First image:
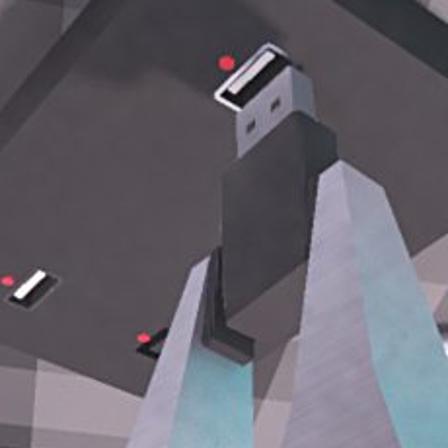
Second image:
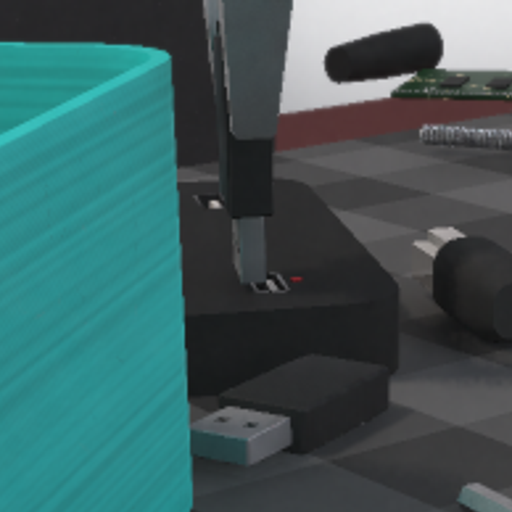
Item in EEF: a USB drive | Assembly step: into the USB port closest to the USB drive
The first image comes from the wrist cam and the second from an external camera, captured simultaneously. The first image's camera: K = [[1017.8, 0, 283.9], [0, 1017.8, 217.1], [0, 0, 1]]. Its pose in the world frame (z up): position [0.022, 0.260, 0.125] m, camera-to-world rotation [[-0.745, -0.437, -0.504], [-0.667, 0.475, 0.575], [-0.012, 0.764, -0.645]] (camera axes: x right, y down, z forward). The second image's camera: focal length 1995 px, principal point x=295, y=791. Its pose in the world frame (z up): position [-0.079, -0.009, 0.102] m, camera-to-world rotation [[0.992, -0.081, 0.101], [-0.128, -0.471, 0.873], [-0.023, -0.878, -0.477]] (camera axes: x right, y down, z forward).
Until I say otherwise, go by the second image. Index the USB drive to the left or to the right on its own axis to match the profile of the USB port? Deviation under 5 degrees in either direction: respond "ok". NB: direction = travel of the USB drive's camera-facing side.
ok
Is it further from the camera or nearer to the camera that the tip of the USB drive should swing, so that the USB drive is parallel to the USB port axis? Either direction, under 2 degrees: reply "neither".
nearer
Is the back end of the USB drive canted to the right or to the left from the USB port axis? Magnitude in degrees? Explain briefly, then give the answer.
Tip at x=250, y=272
20 mm back along its center line: x=245, y=156
If it were straight, that would be at x=246, y=154
The difference has a component of 1.1 px to the left
At about 5.91 px/mm, that's 1.1 / 5.91 = 0.2 mm
Its back end leans asin(0.2 / 20) = 1° that way, so its tip points to the right
Answer: 1 degree left
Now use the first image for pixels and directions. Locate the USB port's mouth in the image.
x=255, y=79
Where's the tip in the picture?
x=273, y=96
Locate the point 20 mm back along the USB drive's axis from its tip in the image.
x=280, y=195
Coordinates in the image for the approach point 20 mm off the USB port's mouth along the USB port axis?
x=250, y=181
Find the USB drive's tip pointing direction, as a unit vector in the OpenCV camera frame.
[-0.05, -0.73, 0.68]
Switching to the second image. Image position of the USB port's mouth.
x=267, y=282
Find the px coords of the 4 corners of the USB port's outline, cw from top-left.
x=248, y=275, x=274, y=273, x=286, y=290, x=259, y=292
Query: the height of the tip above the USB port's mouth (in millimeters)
2.0
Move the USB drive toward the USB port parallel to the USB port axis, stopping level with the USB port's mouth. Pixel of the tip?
x=250, y=284
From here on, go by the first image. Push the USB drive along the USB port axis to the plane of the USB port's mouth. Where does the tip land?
x=273, y=87
